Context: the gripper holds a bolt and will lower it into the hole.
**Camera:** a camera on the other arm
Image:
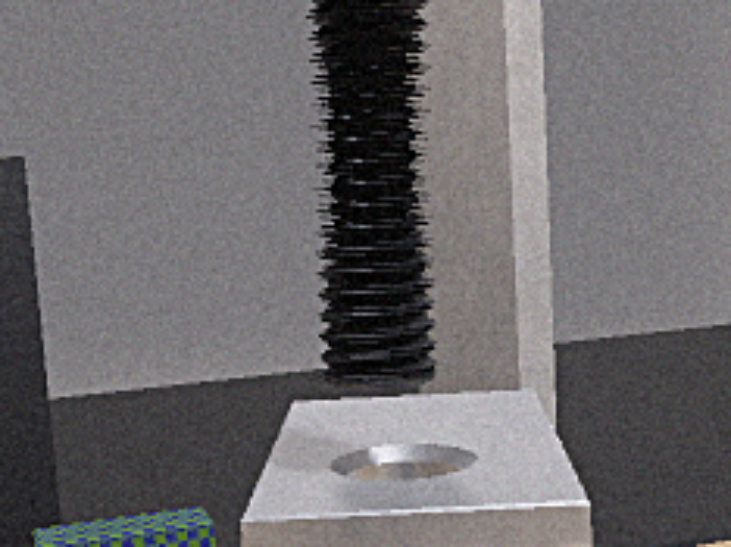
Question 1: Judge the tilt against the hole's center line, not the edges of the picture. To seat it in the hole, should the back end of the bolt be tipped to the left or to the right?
left

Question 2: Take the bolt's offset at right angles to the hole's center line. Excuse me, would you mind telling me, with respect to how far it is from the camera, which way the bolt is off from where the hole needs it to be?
Too near the camera

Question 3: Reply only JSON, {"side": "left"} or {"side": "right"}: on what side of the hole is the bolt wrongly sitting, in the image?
{"side": "left"}

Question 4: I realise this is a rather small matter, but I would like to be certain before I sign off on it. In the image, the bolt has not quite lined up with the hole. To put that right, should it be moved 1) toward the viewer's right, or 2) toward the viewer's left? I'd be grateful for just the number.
1

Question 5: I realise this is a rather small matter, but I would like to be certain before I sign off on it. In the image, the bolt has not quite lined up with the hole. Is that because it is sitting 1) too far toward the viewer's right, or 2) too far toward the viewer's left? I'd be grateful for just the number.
2
